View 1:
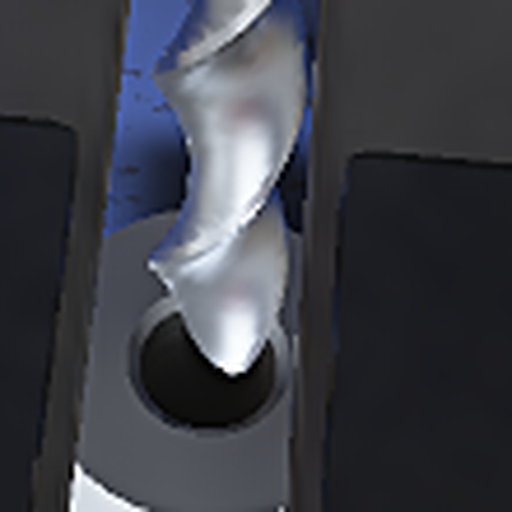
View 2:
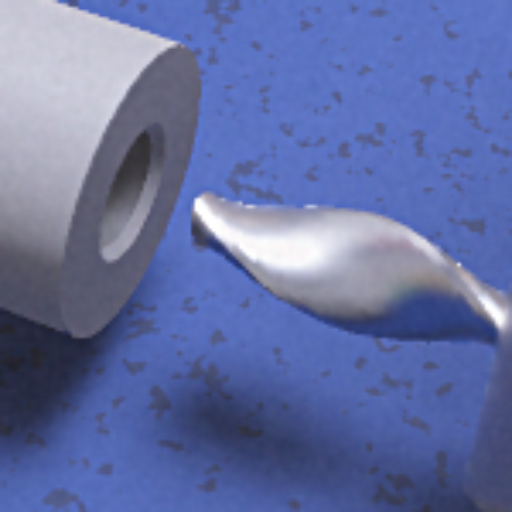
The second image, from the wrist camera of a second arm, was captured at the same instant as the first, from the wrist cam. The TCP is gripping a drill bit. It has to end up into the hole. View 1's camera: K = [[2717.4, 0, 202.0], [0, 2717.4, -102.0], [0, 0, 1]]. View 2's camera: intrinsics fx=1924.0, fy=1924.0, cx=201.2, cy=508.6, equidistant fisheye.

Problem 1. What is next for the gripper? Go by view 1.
It's lined up and straight, so guide it straight in.
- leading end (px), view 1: (214, 316)
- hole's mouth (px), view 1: (208, 360)
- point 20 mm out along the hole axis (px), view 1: (225, 204)
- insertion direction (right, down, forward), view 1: [-0.05, 0.60, 0.80]
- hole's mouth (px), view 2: (133, 192)
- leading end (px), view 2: (206, 220)
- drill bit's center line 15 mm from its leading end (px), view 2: (400, 286)
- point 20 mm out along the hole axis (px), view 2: (387, 288)
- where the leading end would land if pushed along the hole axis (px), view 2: (133, 193)
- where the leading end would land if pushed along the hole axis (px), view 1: (209, 359)
